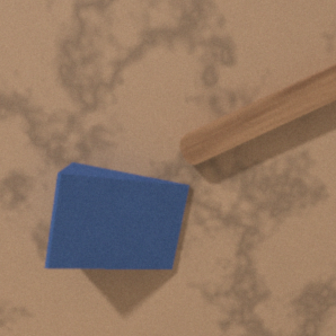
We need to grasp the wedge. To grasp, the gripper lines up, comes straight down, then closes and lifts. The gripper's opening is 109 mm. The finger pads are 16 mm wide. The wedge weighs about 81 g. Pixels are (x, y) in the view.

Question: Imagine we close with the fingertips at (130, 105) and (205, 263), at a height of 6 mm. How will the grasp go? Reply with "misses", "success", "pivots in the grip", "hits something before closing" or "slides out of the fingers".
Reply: slides out of the fingers
